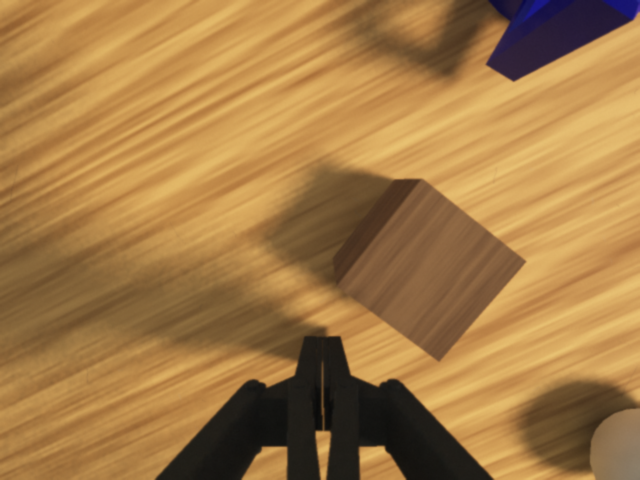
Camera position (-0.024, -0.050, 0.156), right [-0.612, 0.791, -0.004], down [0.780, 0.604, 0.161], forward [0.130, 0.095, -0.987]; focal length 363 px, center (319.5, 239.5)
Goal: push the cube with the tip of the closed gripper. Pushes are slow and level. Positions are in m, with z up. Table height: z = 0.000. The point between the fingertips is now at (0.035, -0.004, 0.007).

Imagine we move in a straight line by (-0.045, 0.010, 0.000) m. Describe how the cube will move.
It slides, and turns counterclockwise by about 40° (seen from above).

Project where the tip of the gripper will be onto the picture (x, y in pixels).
(406, 290)

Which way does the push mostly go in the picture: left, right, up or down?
right

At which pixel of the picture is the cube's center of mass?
(414, 259)

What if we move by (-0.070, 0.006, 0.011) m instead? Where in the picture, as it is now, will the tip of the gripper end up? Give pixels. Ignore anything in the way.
(446, 242)

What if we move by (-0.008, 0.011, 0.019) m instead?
(359, 378)

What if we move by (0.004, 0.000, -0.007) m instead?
(317, 352)

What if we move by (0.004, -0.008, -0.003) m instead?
(303, 348)
